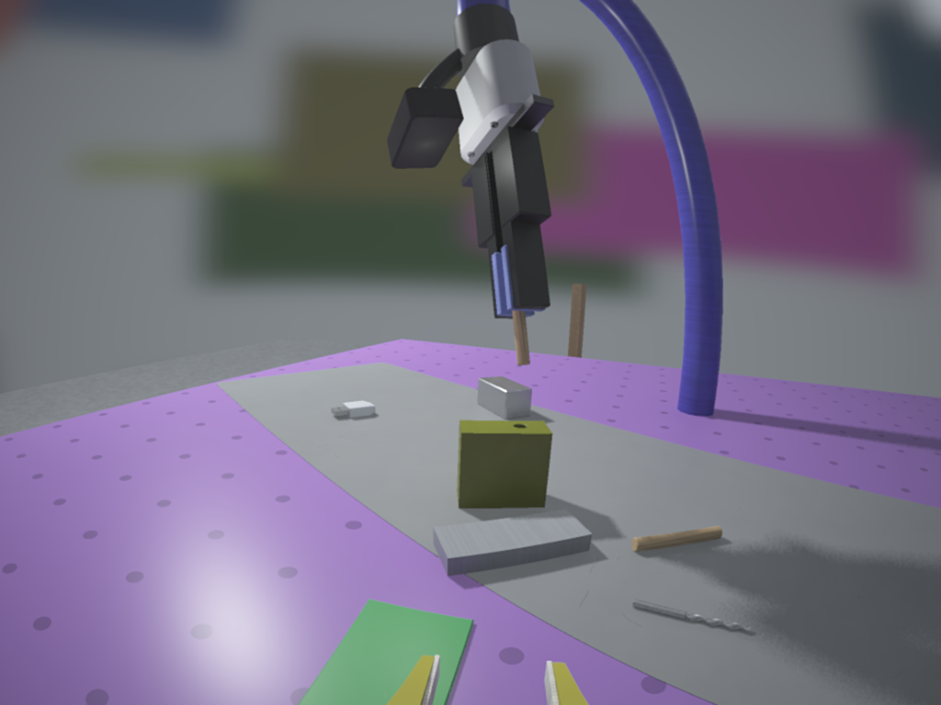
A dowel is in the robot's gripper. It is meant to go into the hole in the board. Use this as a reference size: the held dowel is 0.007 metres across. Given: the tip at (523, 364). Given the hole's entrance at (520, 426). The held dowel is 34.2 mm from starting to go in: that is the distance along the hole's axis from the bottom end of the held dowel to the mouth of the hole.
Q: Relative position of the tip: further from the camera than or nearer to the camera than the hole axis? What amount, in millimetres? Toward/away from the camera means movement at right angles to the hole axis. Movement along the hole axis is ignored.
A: Nearer, 0.4 mm
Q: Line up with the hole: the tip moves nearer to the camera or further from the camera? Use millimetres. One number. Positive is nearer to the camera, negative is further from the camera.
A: -0.4
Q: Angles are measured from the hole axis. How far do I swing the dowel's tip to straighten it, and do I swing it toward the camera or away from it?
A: 17.2°, away from the camera
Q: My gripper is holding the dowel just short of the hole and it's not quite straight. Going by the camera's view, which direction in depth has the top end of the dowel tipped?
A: Away from the camera
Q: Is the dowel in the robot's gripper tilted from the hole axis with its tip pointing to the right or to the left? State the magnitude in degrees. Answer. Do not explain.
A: Right, 9.0 degrees
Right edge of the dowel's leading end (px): (529, 364)
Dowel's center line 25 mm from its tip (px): (519, 318)
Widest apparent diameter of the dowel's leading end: 12 px
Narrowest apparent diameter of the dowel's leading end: 1 px
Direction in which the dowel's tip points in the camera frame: [0.08, 0.99, -0.15]
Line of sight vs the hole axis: 71.6 degrees
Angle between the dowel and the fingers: 0.0 degrees
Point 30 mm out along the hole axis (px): (524, 372)
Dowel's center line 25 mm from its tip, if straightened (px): (526, 317)
